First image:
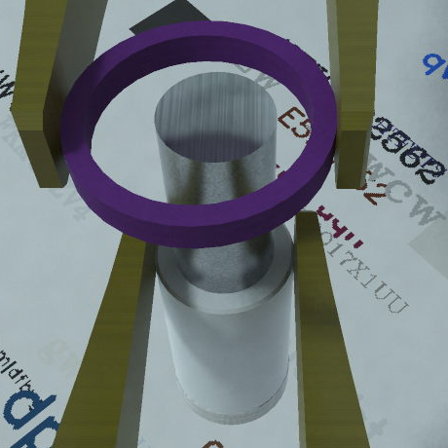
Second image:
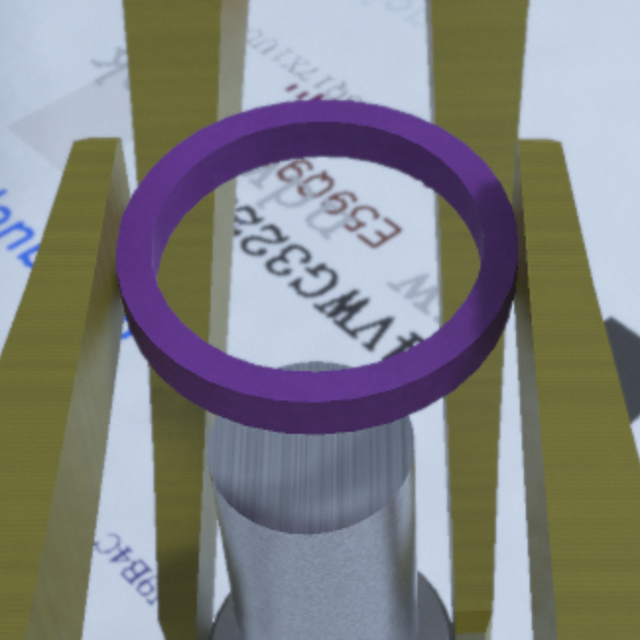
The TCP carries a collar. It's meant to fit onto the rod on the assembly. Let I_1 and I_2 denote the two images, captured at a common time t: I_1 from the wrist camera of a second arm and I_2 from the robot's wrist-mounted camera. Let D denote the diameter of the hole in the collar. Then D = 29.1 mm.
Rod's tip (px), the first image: (215, 115)
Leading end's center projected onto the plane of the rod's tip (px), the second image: (324, 334)
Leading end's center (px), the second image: (320, 273)
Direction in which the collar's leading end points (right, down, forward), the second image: [-0.02, 0.70, 0.71]
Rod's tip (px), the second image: (311, 444)
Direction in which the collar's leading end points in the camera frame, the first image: [0.02, 0.60, 0.80]
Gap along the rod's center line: 9 mm
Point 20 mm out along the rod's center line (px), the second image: (297, 300)
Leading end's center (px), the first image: (201, 138)
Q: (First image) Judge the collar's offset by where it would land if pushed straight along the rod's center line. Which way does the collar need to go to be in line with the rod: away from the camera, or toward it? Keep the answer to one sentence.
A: It needs to go away from the camera.
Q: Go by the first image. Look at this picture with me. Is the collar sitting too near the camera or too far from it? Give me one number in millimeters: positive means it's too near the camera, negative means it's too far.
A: +12 mm
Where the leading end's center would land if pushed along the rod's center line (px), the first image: (205, 180)
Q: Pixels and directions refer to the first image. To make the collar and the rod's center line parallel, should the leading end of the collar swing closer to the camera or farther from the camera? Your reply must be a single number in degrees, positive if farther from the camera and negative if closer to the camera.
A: 0.3
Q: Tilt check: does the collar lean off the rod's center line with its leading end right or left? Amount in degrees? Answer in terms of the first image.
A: Right, 1.1 degrees
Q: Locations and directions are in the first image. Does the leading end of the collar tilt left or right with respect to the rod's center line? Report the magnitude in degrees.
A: Right, 1.1 degrees
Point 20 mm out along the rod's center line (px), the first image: (208, 9)
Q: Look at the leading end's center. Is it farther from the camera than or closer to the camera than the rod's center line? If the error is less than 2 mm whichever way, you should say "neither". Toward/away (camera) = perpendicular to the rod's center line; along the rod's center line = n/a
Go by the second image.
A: Farther
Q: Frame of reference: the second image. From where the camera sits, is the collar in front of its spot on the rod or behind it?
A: behind
